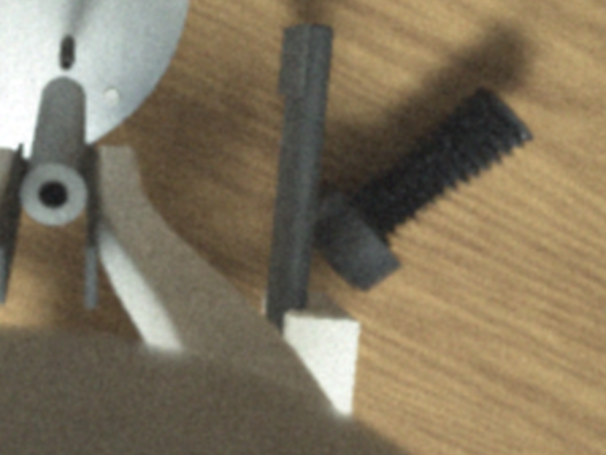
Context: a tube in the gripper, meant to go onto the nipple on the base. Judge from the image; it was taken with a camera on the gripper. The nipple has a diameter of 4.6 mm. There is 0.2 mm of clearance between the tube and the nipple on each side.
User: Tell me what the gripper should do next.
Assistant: It's lined up and straight, so push it straight on.
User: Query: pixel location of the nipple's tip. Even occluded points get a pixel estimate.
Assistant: (66, 64)
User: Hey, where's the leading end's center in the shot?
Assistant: (62, 98)
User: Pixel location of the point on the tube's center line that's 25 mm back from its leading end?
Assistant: (59, 137)
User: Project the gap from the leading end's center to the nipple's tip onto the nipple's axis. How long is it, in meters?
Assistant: Can't tell exactly from nearly end-on: about 0.0140 to 0.0360 m. A side view would settle it.
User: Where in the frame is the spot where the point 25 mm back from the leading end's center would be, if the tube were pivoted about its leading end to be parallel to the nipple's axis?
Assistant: (58, 137)
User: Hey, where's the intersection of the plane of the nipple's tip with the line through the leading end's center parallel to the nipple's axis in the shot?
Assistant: (66, 65)
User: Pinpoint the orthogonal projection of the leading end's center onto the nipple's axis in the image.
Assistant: (62, 98)
